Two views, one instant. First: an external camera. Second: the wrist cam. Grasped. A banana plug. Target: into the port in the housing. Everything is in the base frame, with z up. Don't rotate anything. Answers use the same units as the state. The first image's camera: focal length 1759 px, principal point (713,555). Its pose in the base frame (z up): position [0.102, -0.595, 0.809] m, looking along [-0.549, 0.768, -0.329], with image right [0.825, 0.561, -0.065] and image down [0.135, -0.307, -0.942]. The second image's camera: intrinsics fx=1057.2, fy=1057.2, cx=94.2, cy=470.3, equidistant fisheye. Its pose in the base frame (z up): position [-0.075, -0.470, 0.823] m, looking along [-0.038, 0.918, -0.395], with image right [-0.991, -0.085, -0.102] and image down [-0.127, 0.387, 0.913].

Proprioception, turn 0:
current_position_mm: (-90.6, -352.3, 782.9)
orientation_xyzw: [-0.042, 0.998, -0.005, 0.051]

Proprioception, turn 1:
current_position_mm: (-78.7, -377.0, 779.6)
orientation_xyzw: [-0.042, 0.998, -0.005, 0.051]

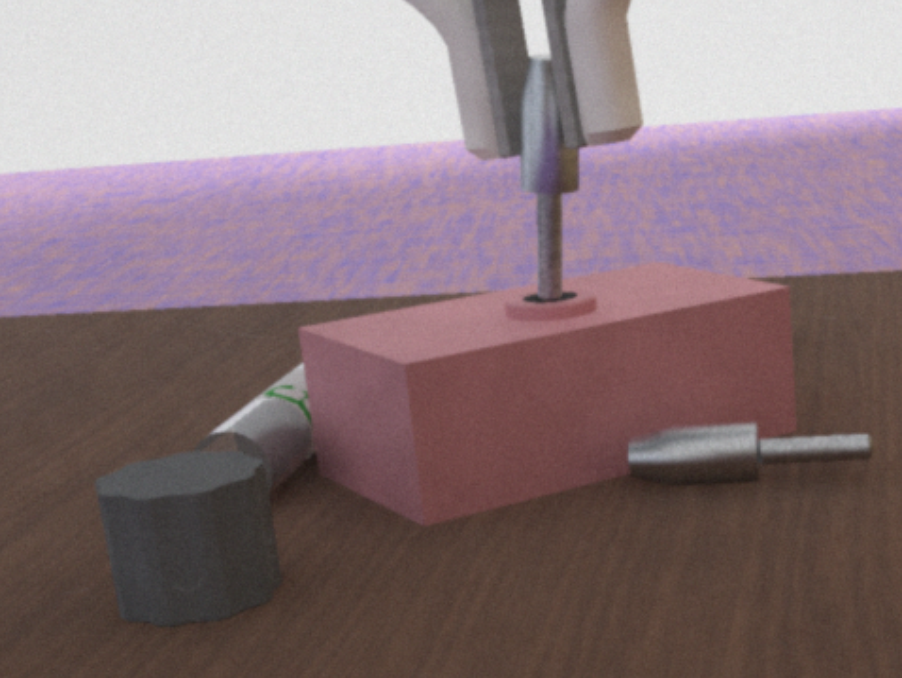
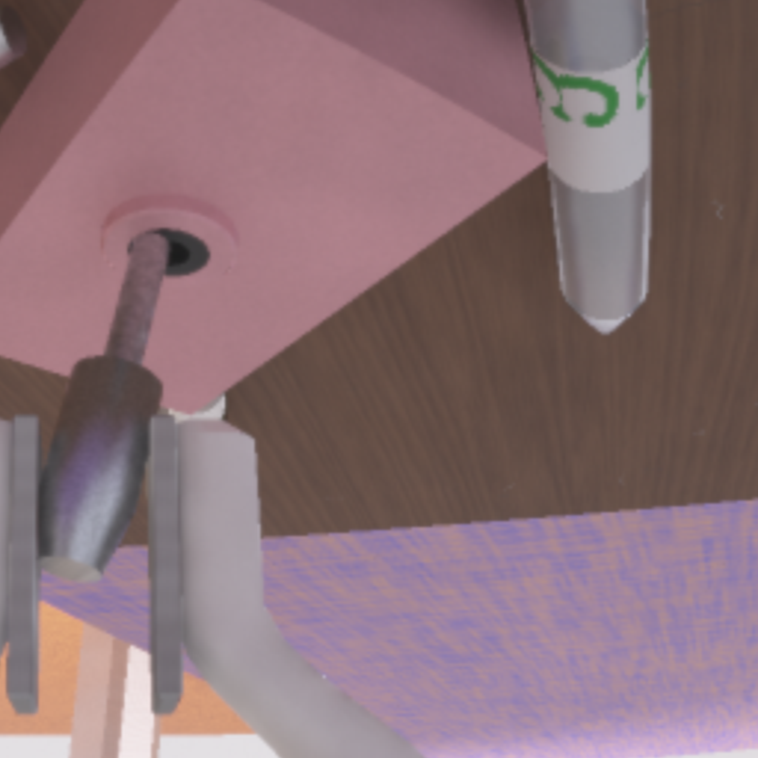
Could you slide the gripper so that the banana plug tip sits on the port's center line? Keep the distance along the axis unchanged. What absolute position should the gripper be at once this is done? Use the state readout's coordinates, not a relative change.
(-80.7, -374.5, 779.6)
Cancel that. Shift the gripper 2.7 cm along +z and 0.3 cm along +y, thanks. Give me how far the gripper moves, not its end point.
(0.0, 3.0, 27.0)
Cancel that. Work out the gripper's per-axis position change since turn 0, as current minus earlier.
(11.9, -24.7, -3.3)
